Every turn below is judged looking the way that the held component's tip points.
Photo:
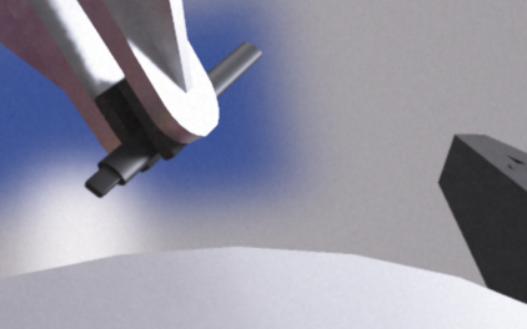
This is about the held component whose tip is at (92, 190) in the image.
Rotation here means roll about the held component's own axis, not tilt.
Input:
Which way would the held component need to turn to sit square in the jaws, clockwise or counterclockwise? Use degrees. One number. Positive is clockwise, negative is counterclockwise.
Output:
-25
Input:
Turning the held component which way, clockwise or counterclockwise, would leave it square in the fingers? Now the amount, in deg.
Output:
counterclockwise, 25°
